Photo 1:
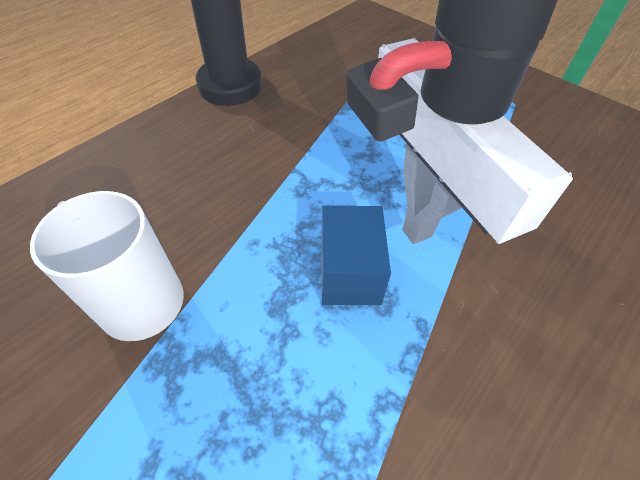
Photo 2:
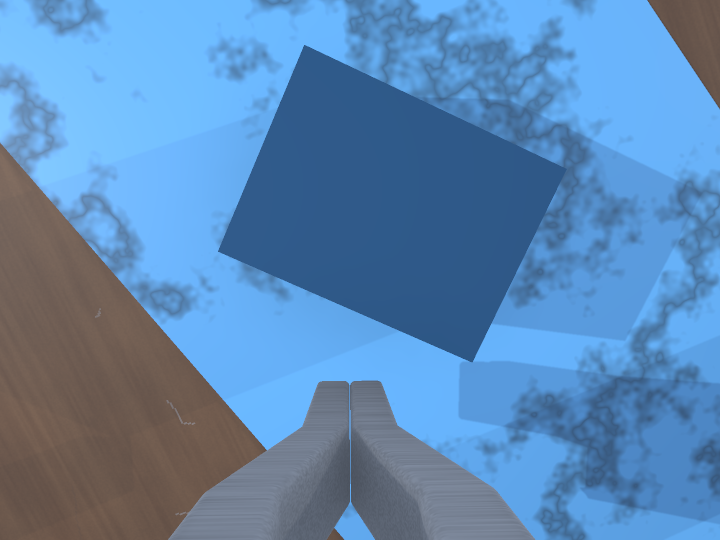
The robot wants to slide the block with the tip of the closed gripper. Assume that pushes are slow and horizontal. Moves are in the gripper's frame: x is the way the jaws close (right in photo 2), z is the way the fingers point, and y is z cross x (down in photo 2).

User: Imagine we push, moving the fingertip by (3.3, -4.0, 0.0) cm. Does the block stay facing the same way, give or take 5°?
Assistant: No.

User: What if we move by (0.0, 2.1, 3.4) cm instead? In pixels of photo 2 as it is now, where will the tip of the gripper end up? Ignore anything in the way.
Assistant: (350, 432)

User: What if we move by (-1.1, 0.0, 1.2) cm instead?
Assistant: (314, 402)

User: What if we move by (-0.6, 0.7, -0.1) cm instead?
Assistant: (329, 438)

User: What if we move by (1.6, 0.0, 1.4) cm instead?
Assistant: (400, 397)

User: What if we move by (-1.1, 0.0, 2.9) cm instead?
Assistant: (318, 382)

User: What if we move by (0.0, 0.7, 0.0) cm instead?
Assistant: (350, 438)

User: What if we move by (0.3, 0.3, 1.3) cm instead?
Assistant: (358, 406)

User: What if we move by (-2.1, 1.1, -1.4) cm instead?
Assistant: (271, 477)
